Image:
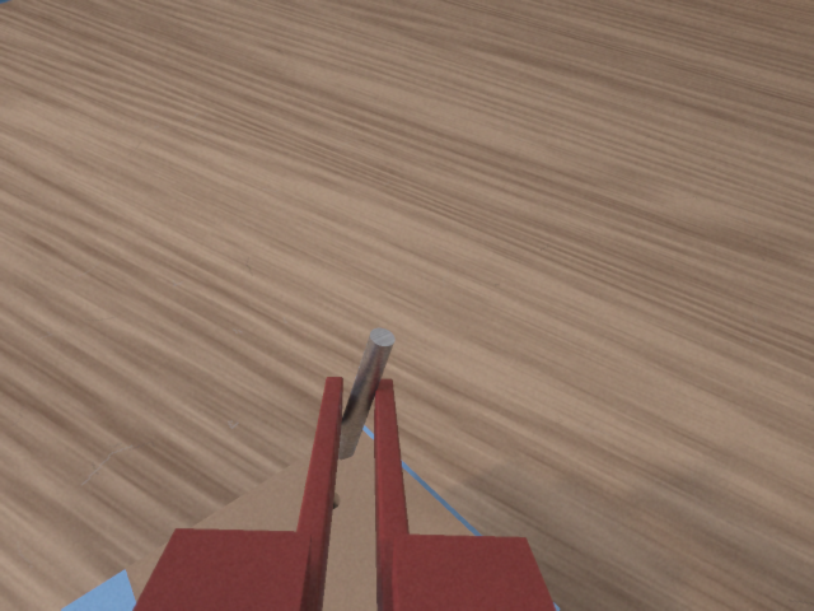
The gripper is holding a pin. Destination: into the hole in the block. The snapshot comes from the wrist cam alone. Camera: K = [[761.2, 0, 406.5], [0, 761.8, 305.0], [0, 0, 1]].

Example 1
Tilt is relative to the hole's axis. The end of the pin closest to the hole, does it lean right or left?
It leans left.

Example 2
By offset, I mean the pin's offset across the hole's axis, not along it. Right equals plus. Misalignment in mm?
2.4 mm

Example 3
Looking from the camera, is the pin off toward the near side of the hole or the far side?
Far side

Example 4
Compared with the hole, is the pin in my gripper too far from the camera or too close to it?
It's too far from the camera.
